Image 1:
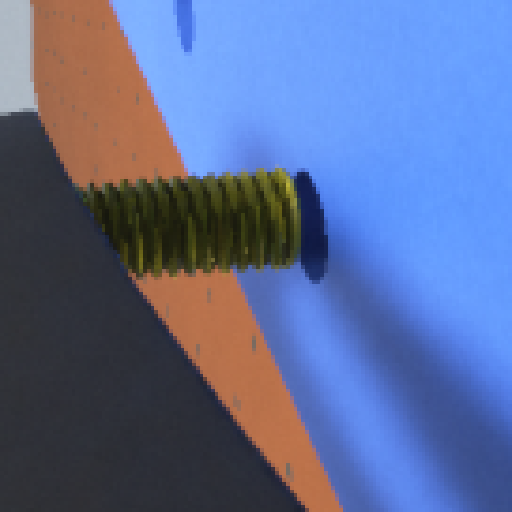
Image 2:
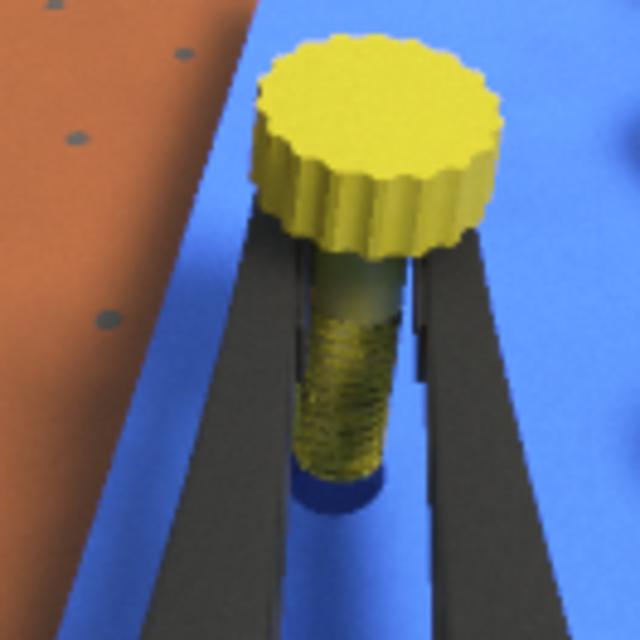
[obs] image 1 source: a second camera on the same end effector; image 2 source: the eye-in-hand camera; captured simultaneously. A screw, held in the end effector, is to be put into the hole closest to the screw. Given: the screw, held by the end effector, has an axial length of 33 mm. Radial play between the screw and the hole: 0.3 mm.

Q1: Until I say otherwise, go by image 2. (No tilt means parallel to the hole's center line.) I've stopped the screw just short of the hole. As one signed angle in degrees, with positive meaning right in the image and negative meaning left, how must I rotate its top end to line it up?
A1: -3°

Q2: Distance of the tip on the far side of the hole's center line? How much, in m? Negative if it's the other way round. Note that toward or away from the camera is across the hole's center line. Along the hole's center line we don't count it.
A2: 0.001

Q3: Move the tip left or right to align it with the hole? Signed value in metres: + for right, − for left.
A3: 0.000

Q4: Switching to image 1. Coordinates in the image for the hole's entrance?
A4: (308, 226)

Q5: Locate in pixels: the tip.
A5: (286, 218)

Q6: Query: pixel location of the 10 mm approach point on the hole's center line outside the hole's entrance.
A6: (173, 242)

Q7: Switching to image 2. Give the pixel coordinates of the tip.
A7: (337, 447)

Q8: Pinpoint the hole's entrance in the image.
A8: (333, 471)

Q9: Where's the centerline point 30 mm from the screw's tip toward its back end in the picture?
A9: (375, 139)

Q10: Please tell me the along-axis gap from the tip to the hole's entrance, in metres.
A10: 0.001 m

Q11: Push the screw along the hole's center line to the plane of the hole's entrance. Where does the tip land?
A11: (336, 458)

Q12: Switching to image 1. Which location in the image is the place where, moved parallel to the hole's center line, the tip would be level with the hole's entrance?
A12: (302, 216)

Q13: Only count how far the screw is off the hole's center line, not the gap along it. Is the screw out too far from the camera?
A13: Yes

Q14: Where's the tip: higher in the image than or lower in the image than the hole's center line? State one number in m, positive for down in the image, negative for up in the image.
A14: -0.001

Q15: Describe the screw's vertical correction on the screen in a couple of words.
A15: Move it down
